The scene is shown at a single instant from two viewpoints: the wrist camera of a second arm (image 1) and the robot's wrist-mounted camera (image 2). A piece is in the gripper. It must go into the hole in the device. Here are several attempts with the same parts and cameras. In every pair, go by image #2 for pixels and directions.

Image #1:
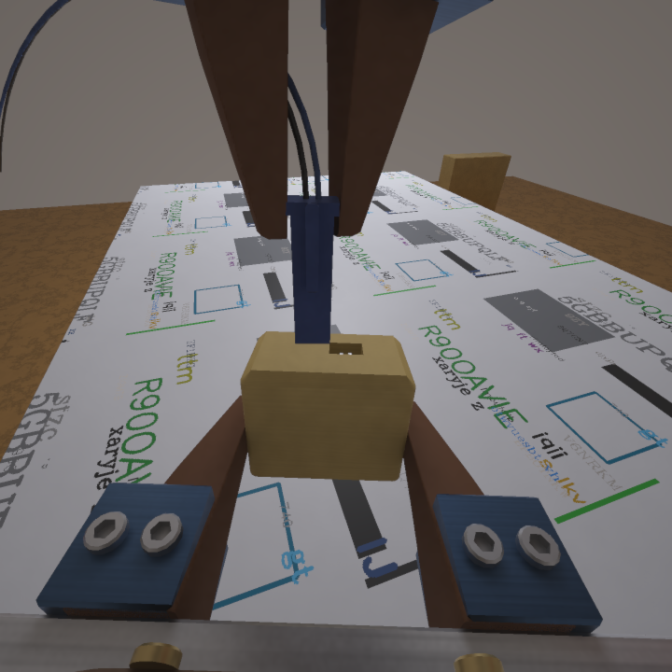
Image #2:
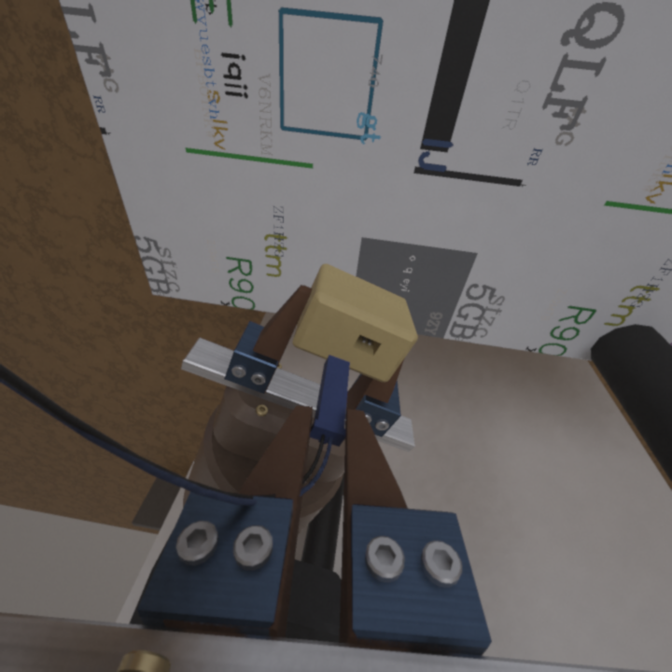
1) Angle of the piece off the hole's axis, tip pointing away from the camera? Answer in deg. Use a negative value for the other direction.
-6.1

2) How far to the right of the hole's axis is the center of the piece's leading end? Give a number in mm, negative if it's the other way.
-9.5

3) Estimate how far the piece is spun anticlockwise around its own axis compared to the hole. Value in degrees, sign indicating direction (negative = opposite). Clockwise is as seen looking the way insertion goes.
2.9

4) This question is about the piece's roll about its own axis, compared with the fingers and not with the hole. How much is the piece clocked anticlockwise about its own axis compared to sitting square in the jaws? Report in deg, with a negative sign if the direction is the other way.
-18.0

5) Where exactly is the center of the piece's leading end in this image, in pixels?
(336, 362)

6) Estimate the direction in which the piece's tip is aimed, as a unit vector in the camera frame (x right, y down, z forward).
[0.10, -0.60, 0.79]

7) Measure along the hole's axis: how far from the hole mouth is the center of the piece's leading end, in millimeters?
5.9 mm

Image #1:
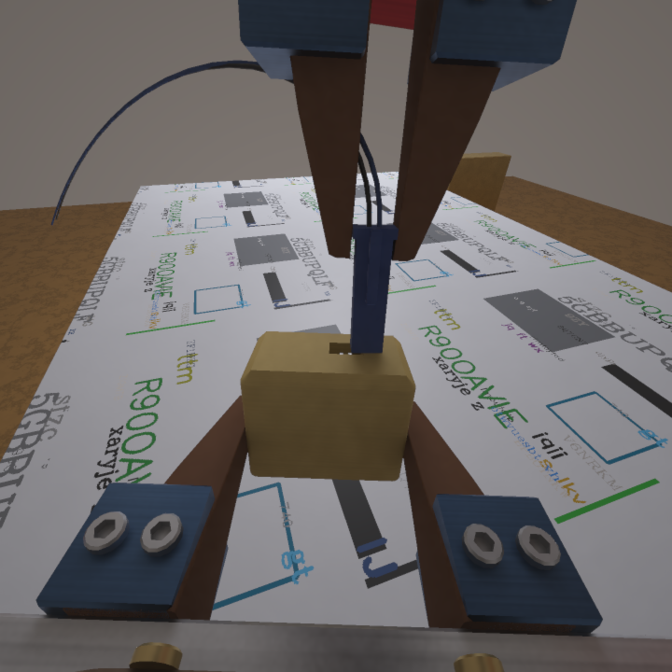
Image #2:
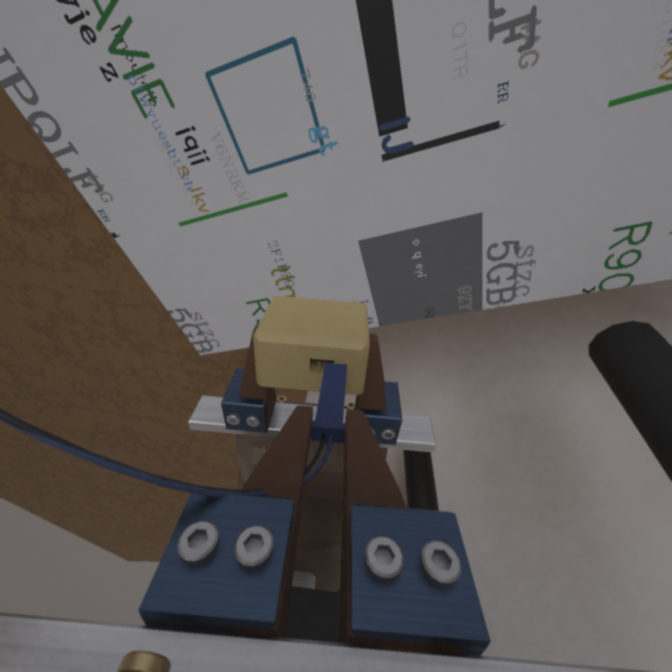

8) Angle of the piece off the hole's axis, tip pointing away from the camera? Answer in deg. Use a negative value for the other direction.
0.0

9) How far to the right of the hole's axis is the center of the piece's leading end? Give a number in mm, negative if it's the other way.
4.6

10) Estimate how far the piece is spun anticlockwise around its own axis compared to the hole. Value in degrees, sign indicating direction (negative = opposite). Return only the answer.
1.6

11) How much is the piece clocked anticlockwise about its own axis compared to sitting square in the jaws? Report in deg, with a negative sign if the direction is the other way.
1.6

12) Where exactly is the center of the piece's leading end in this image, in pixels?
(336, 368)

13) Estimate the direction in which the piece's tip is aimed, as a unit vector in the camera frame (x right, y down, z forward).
[0.09, -0.51, 0.86]

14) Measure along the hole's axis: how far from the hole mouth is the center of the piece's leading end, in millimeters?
0.2 mm

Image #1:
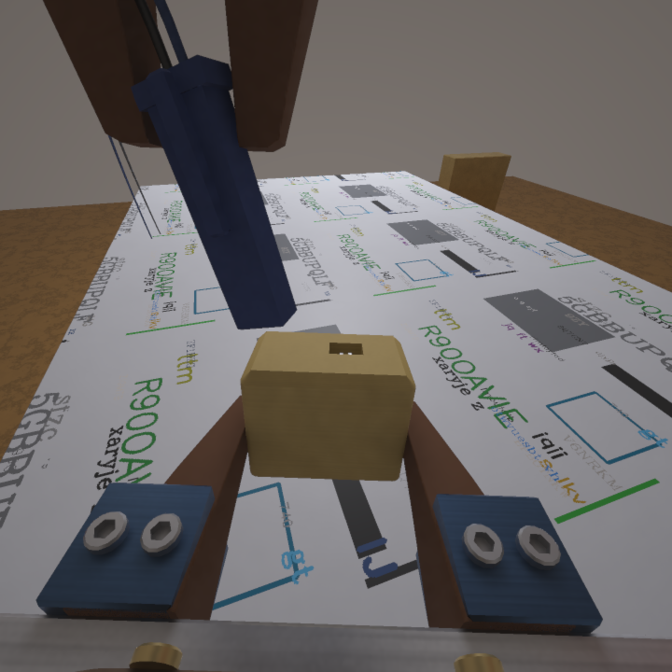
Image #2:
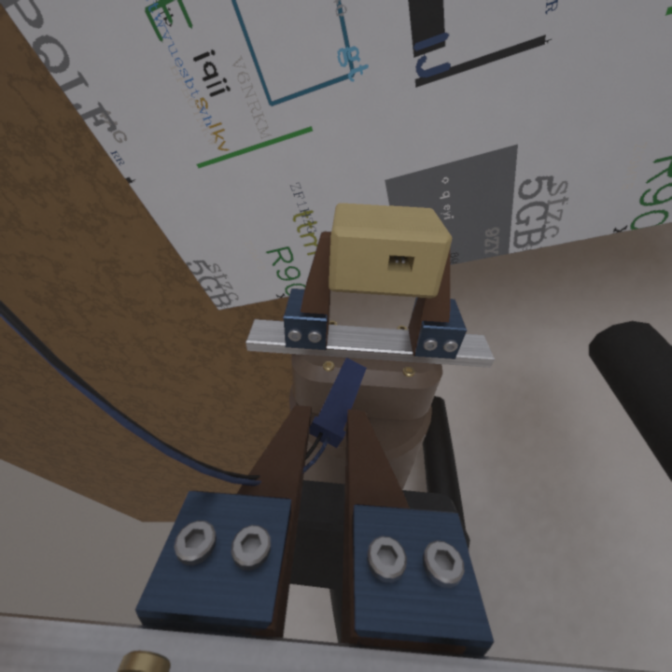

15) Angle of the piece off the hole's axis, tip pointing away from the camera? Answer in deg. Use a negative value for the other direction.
3.4

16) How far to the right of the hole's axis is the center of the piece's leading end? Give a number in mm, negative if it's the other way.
-17.6

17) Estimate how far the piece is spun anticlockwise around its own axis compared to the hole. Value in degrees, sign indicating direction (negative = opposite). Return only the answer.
-17.2

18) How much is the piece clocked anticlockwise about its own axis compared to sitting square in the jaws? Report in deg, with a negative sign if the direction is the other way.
-16.7

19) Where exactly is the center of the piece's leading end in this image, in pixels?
(354, 366)

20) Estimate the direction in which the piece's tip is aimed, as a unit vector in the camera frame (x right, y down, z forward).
[0.32, -0.54, 0.78]

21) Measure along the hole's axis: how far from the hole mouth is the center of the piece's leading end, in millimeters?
19.1 mm

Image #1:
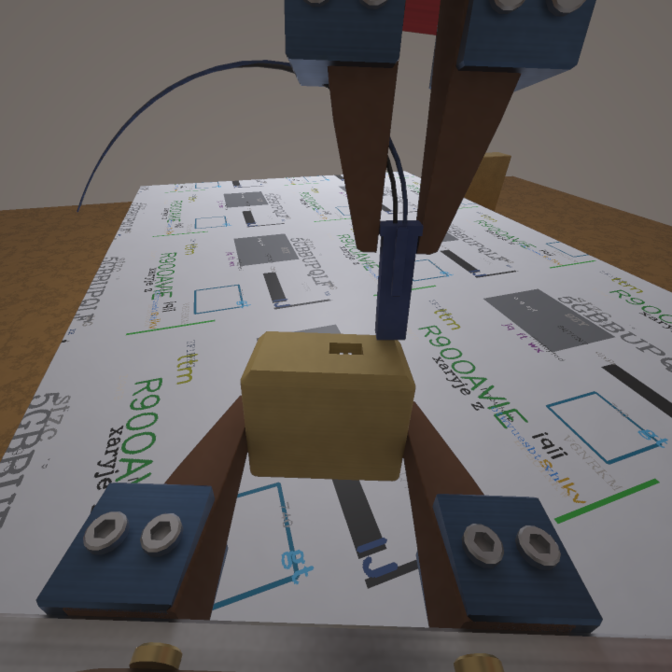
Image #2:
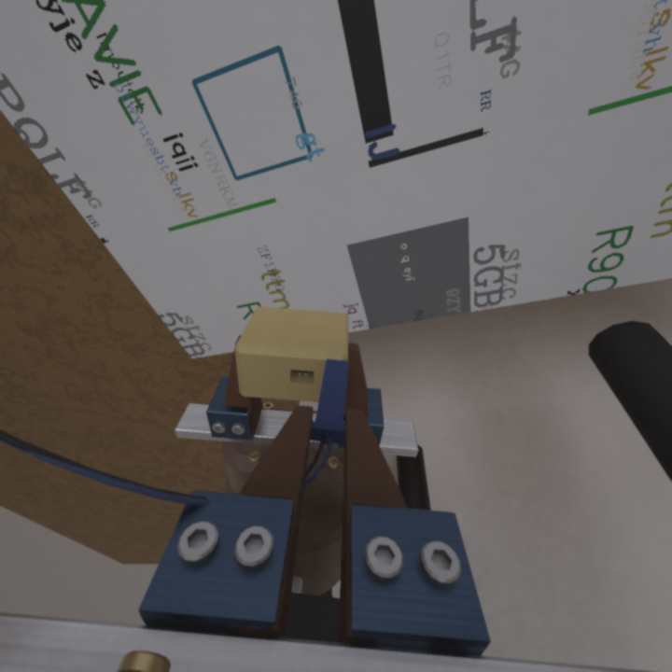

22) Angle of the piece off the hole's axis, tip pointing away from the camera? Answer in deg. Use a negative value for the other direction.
-4.3

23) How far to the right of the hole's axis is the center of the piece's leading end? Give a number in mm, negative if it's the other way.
10.6

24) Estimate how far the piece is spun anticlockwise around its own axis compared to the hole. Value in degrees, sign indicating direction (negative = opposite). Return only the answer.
0.0

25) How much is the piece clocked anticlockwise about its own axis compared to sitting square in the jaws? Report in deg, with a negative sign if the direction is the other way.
0.1

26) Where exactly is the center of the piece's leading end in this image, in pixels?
(337, 364)

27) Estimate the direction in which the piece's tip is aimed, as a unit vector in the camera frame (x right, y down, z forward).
[0.10, -0.57, 0.82]

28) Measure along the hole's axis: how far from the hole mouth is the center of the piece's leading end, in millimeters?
0.4 mm

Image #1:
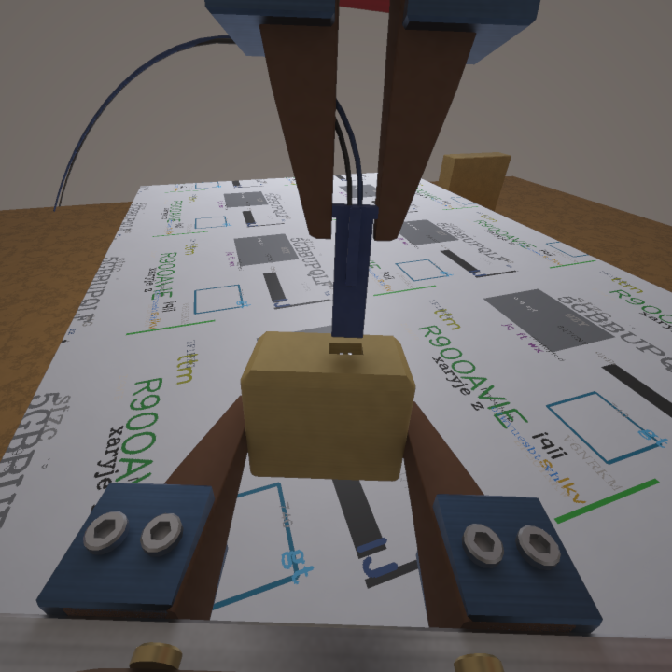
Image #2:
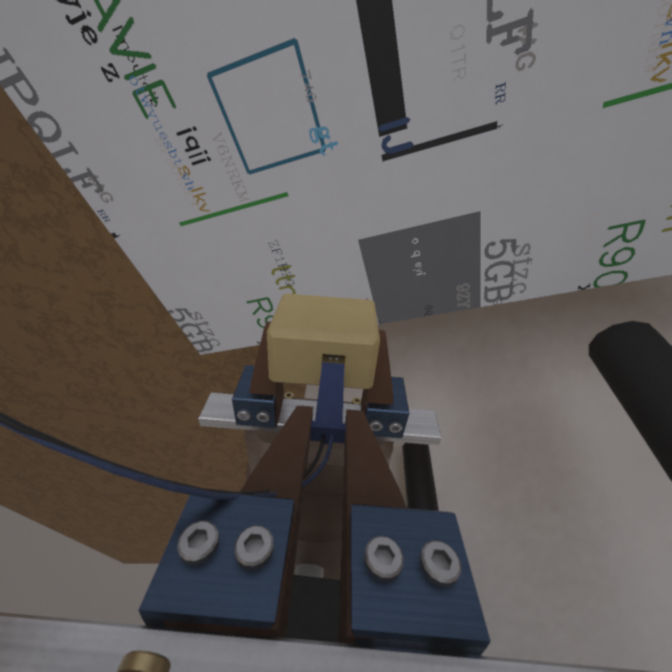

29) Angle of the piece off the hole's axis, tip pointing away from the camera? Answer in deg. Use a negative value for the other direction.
0.0

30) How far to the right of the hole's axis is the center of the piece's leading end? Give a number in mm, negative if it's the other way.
0.0

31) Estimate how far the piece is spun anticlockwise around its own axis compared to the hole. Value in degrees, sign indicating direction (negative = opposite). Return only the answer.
0.0

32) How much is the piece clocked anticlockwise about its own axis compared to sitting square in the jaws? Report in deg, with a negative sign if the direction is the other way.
0.0

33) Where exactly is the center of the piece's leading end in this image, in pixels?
(332, 368)

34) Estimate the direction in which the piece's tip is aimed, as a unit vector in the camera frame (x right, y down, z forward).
[0.05, -0.51, 0.86]

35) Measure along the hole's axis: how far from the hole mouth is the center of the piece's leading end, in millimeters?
3.9 mm
